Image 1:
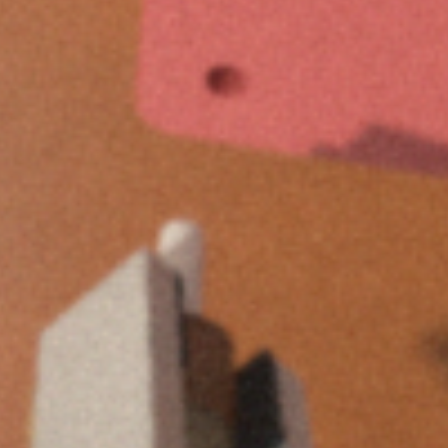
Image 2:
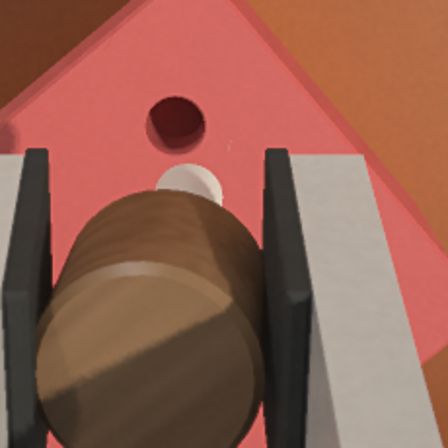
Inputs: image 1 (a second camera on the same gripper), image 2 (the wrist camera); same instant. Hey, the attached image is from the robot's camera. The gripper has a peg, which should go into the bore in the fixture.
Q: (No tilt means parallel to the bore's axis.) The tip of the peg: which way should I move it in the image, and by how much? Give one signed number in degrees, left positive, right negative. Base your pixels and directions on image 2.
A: 3.5°

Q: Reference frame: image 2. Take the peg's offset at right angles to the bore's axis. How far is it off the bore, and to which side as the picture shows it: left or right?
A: 1.6 mm to the right

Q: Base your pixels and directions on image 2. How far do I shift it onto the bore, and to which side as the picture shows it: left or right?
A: 1.6 mm to the left

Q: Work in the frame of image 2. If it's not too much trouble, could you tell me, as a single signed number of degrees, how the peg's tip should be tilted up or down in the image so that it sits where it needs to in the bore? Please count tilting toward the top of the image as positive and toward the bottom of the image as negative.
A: -5.5°
